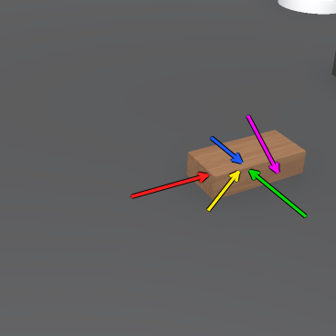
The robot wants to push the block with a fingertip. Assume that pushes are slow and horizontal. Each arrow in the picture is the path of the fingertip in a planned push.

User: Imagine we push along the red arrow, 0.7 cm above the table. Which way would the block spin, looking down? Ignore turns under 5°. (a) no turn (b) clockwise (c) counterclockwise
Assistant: a
